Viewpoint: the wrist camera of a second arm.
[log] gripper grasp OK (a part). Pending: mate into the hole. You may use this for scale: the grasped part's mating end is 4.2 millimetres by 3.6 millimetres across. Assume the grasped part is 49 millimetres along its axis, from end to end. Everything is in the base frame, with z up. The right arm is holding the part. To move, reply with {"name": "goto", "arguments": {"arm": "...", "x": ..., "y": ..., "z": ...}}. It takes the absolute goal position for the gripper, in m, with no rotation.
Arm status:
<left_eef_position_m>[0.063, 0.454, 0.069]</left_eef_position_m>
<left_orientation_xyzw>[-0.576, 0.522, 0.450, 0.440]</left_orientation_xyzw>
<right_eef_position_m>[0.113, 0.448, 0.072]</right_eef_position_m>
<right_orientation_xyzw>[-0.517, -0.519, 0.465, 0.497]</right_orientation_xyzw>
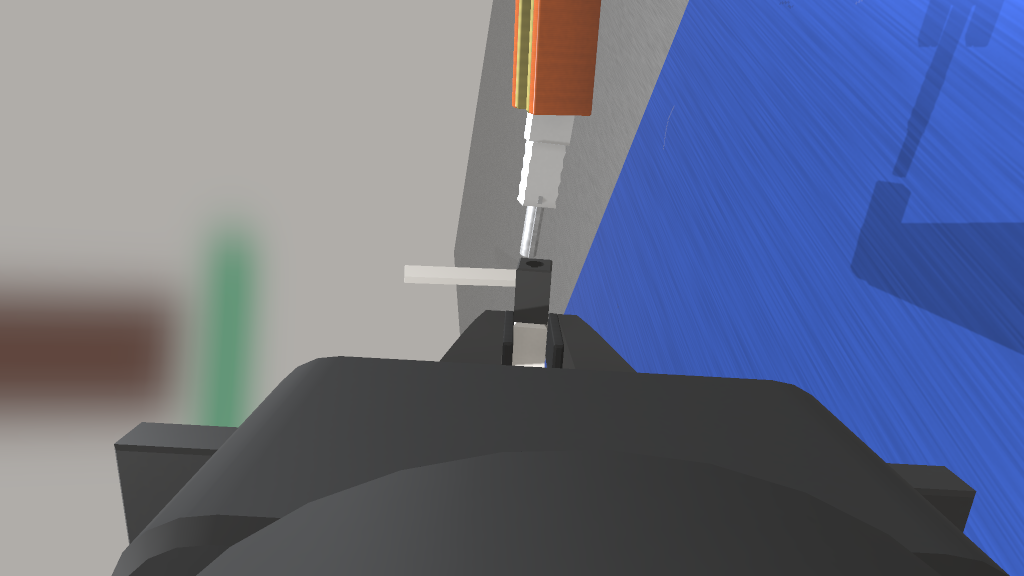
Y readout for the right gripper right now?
0.448

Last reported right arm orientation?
[-0.517, -0.519, 0.465, 0.497]
